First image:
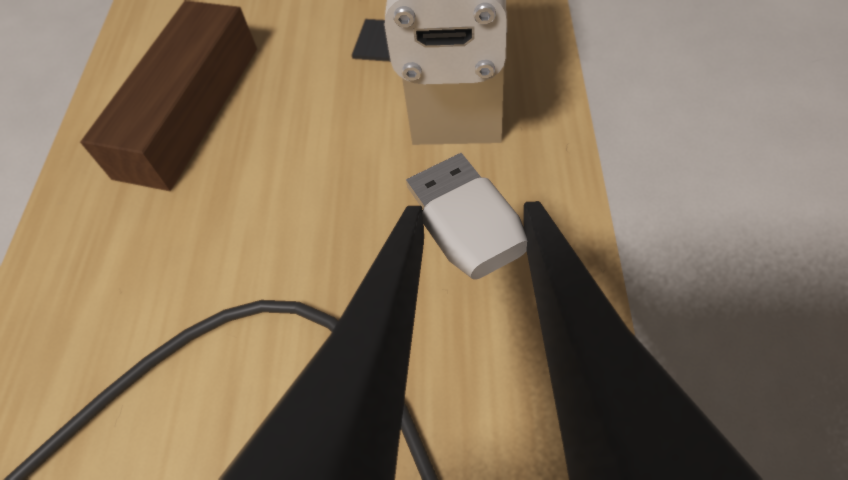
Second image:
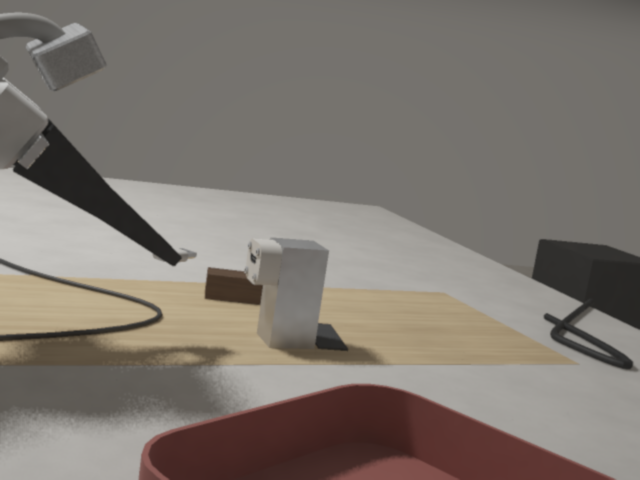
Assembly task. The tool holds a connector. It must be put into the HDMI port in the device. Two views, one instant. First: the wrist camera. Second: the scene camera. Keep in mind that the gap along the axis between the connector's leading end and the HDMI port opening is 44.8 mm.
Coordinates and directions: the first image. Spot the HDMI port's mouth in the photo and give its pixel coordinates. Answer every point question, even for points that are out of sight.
(444, 37)

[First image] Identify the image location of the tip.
(434, 171)

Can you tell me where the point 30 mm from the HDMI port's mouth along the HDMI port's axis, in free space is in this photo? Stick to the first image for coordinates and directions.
(440, 122)

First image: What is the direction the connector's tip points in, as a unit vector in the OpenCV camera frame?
[-0.48, -0.71, 0.51]

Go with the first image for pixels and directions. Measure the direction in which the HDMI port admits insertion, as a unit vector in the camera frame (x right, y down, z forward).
[0.05, -0.85, 0.53]

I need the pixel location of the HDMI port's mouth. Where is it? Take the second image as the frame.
(253, 258)

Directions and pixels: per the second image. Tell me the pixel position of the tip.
(189, 253)

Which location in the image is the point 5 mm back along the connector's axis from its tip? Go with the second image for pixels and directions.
(184, 254)

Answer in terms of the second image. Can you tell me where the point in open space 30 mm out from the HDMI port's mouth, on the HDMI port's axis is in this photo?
(211, 255)

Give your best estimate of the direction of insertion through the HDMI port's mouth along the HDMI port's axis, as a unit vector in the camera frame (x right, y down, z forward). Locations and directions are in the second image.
[0.93, 0.07, 0.37]

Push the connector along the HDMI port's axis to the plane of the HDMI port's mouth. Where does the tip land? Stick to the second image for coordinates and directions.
(252, 257)

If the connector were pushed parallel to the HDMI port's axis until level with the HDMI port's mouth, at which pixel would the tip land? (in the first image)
(440, 36)

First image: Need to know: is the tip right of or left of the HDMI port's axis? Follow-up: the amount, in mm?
0.9 mm left

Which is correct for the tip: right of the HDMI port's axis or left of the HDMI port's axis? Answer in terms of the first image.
left

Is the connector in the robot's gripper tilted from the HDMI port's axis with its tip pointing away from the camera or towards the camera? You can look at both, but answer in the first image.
away

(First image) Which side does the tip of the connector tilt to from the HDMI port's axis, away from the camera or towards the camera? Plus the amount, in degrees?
4° away

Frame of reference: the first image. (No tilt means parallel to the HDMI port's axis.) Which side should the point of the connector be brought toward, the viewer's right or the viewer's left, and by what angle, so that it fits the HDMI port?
The viewer's right, 32°

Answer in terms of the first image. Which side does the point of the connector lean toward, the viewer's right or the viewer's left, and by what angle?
The viewer's left, 32°
